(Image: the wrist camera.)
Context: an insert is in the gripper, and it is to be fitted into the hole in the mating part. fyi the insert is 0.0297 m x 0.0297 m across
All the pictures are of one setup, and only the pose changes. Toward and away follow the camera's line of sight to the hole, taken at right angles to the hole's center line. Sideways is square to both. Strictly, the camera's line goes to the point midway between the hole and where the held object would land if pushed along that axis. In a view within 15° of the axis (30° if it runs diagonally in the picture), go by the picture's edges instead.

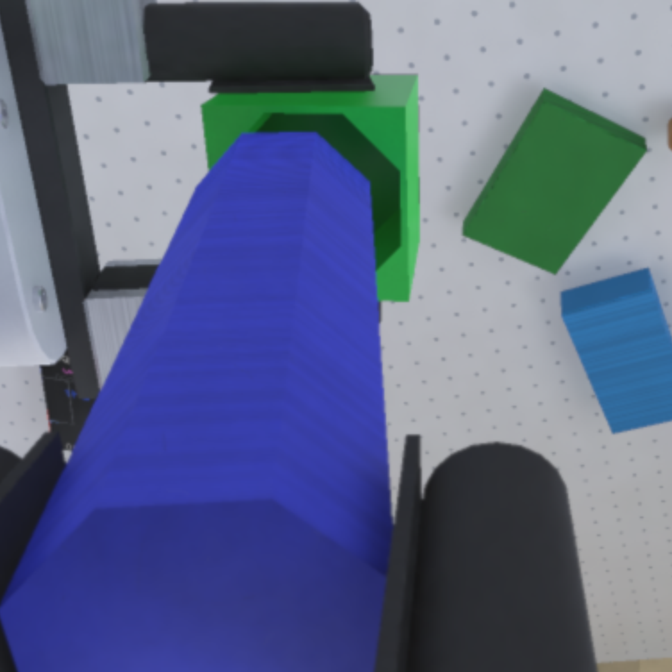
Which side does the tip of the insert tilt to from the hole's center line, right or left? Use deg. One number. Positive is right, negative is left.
-7
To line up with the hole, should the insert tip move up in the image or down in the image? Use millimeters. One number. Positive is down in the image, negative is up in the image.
0.6
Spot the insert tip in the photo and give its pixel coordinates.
[286, 218]
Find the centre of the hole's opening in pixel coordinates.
[309, 208]
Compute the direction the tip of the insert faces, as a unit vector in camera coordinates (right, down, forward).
[-0.10, -0.52, 0.85]

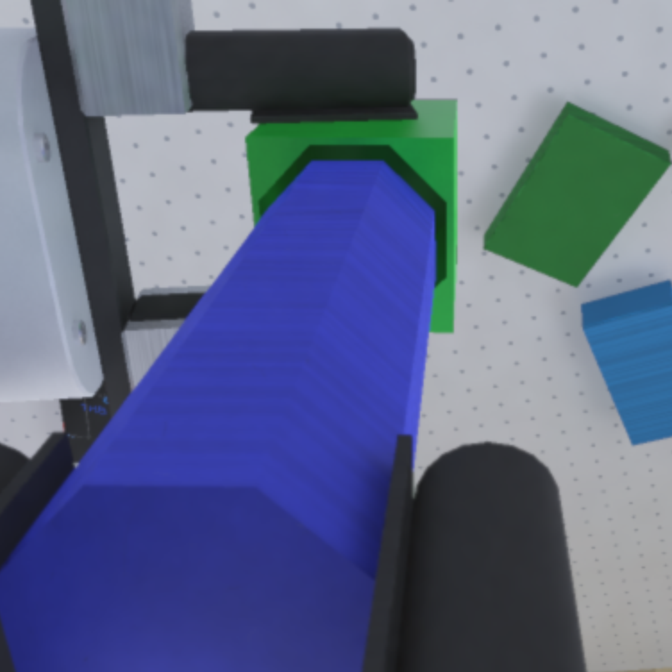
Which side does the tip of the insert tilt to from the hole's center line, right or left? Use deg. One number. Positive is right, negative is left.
0
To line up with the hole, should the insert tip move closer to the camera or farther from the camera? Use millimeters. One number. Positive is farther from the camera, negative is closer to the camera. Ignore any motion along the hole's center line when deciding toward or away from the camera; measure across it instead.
0.0
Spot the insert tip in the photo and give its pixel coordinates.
[352, 245]
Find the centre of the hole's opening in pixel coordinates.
[354, 239]
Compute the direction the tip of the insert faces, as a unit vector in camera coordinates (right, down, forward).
[0.02, -0.47, 0.88]

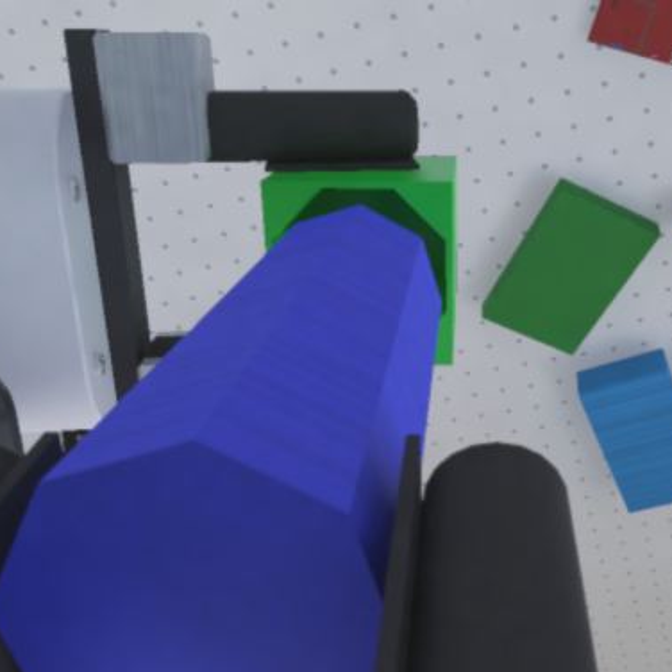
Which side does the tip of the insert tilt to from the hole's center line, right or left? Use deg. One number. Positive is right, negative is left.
0
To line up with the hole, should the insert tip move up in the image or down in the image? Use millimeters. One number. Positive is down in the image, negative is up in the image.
-0.2
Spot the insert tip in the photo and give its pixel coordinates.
[354, 292]
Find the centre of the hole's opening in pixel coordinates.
[359, 276]
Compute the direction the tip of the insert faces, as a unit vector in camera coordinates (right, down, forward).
[0.02, -0.38, 0.93]

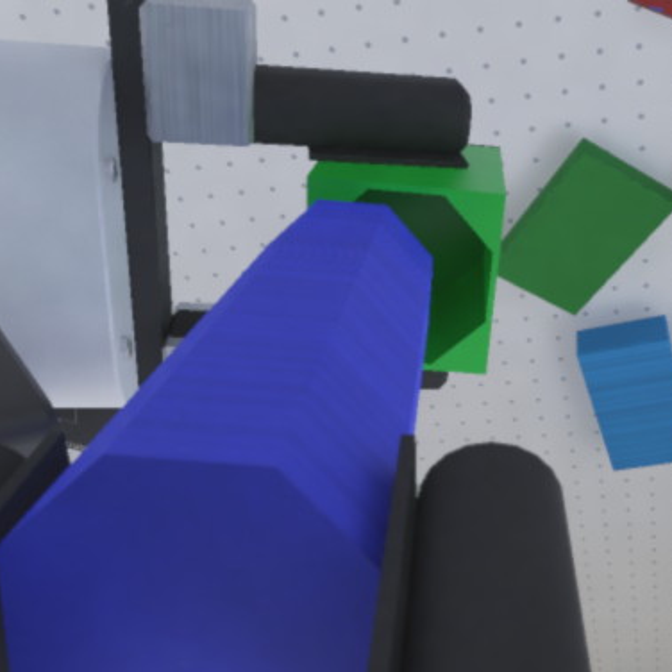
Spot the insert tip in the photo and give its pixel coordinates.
[349, 284]
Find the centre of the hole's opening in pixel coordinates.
[401, 280]
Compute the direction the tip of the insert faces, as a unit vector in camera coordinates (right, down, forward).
[0.01, -0.40, 0.92]

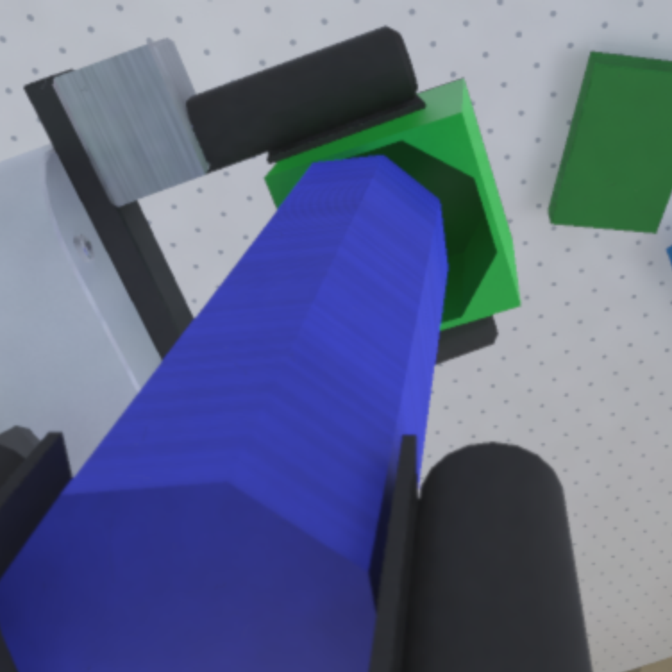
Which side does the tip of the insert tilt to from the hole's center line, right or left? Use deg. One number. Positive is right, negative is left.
1
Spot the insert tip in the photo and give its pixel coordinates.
[361, 242]
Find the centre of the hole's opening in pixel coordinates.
[396, 244]
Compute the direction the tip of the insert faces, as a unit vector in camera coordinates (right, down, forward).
[0.03, -0.47, 0.88]

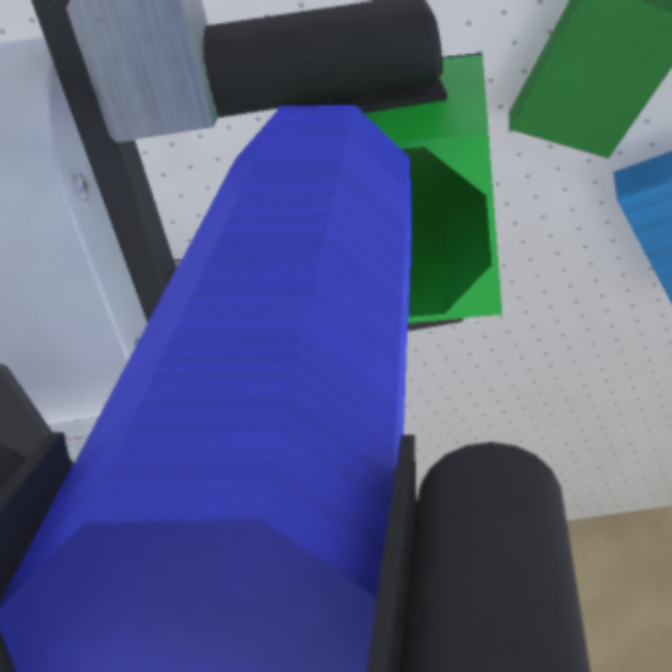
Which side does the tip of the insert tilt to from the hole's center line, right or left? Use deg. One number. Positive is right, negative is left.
0
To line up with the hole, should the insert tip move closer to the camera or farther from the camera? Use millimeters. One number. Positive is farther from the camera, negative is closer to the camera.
7.3
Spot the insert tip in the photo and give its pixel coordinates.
[324, 192]
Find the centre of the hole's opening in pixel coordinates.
[397, 239]
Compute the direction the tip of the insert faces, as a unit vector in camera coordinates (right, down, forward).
[-0.03, -0.56, 0.83]

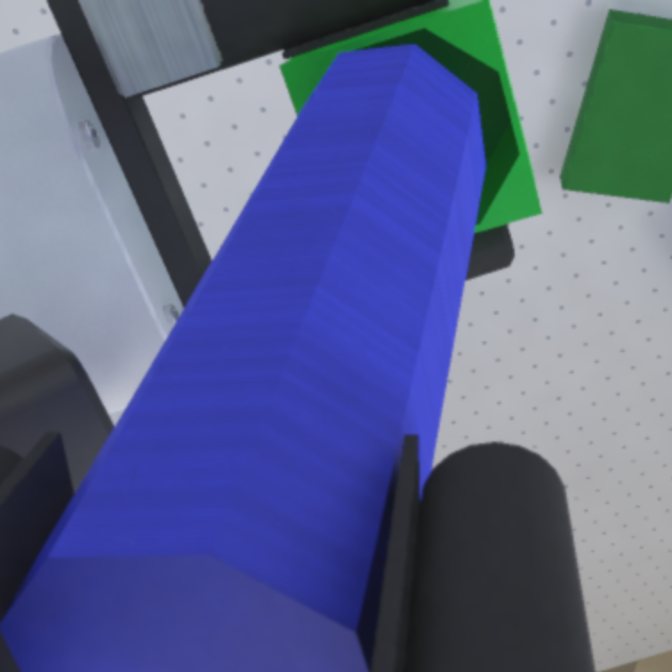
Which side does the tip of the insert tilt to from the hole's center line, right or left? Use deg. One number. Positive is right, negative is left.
4
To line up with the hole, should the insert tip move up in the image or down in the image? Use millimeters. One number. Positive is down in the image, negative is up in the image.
1.4
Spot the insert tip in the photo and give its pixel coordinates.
[393, 138]
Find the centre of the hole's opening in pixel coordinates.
[414, 142]
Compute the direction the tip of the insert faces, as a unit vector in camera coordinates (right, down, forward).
[0.10, -0.64, 0.76]
